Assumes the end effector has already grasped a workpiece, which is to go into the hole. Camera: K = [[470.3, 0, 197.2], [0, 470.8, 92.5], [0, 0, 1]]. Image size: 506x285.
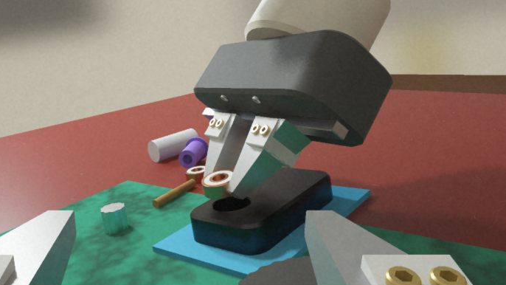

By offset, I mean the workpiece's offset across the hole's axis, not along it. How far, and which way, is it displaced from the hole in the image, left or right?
4.0 mm left

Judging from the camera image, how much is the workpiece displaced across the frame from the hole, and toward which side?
4.0 mm toward the left

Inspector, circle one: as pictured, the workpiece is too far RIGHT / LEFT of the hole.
Left

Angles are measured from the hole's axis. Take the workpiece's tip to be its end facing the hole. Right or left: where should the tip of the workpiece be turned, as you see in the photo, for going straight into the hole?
left

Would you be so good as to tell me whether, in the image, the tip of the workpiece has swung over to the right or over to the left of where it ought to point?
It has swung 4.4° over to the right.

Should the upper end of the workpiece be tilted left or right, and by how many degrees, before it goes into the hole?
Right, 4.4 degrees

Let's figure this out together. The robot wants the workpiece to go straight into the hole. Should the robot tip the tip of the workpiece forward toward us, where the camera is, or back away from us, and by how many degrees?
Forward toward us, 6.5 degrees.

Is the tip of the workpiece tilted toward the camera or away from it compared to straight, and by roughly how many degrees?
Away from the camera, 6.5°

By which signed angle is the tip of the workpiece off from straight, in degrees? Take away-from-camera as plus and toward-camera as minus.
+6.5°
